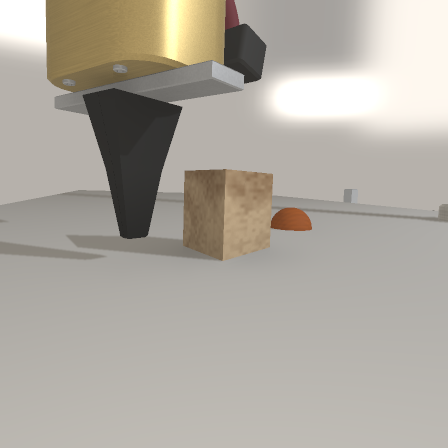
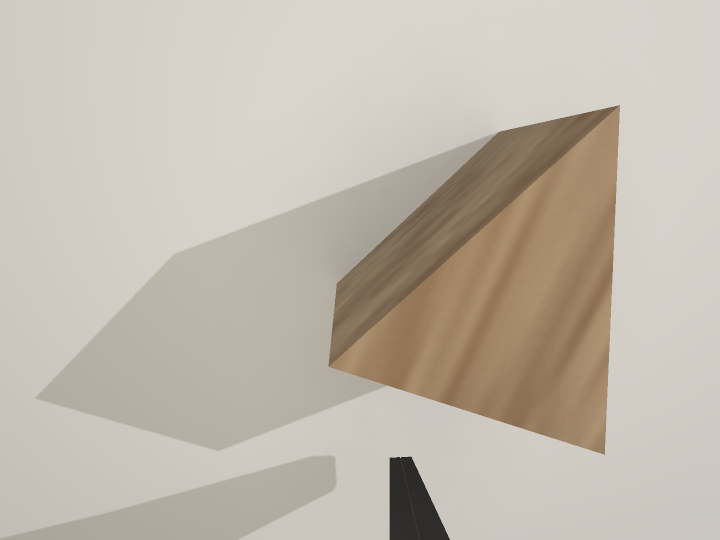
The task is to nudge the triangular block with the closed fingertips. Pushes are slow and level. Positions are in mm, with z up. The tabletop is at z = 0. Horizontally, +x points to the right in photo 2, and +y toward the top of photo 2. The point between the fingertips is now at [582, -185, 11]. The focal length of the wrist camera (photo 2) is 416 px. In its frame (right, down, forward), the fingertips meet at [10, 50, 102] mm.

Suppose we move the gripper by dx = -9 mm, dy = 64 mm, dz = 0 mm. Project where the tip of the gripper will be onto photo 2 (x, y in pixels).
[364, 212]

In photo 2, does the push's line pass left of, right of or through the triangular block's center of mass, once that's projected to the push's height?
Left of it

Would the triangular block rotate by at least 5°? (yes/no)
yes
